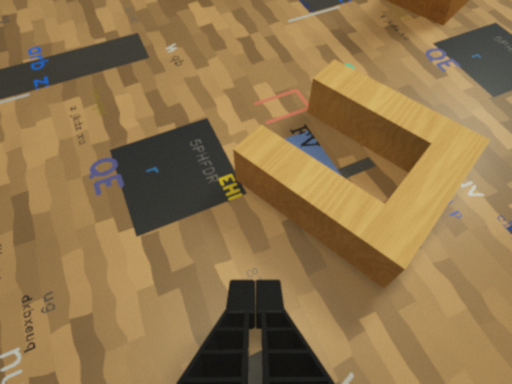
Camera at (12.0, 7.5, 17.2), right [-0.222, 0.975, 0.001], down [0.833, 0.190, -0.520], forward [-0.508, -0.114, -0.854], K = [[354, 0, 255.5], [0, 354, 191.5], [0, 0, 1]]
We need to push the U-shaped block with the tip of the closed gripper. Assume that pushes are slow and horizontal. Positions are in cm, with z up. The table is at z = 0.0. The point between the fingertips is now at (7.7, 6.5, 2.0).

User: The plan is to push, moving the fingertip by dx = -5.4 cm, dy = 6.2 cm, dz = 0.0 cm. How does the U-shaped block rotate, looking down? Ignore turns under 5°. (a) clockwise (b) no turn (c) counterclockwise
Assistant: c

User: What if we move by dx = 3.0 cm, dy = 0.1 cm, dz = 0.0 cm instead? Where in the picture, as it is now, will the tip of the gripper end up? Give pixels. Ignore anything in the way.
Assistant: (239, 362)
